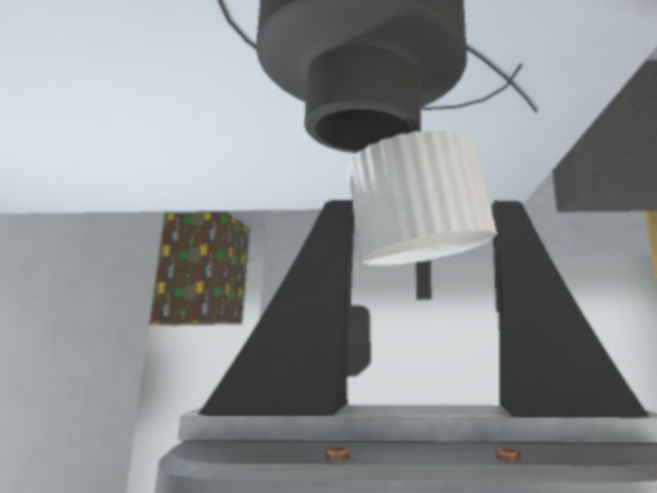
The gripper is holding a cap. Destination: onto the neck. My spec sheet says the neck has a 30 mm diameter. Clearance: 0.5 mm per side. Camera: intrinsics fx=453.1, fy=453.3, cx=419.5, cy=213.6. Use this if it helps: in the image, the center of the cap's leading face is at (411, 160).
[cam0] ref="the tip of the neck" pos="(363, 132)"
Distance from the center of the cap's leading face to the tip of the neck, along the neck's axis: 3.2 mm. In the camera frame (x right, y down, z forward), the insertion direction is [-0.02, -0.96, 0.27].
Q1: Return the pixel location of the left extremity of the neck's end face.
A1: (307, 131)
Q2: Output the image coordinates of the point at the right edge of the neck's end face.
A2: (419, 132)
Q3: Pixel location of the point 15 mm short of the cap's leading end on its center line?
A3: (421, 210)
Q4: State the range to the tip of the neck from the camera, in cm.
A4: 12.0 cm
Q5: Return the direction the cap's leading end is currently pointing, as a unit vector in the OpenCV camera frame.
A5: [-0.19, -0.95, 0.25]
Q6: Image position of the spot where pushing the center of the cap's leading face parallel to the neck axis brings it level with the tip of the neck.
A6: (411, 150)
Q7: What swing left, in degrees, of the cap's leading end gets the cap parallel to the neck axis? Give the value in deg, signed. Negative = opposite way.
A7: -10
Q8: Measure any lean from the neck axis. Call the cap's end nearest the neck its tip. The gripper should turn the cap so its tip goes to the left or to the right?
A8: So the tip goes to the right.
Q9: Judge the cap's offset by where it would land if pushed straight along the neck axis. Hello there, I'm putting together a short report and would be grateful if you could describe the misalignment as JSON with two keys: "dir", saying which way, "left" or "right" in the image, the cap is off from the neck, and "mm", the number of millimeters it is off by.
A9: {"dir": "right", "mm": 13}
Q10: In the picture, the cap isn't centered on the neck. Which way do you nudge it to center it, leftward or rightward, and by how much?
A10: Leftward, 13 mm
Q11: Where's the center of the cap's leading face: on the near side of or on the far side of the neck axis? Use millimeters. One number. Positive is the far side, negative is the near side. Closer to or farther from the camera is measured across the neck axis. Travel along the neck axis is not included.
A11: 11
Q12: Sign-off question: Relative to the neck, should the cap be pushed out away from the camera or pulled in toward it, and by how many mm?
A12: In toward the camera, 11 mm
